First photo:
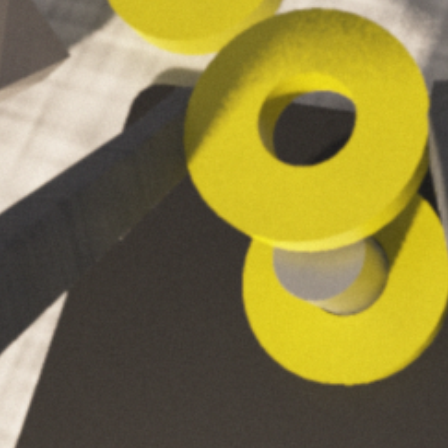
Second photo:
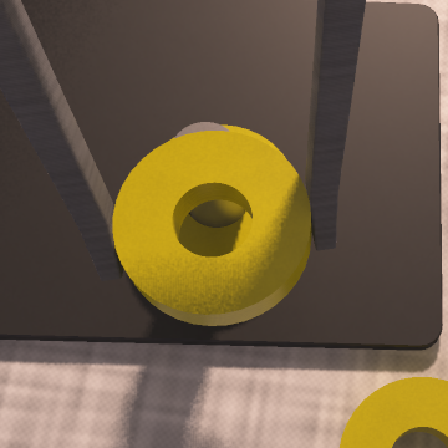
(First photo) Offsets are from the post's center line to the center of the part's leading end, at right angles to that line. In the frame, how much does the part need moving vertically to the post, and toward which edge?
24.7 mm, toward the bottom edge
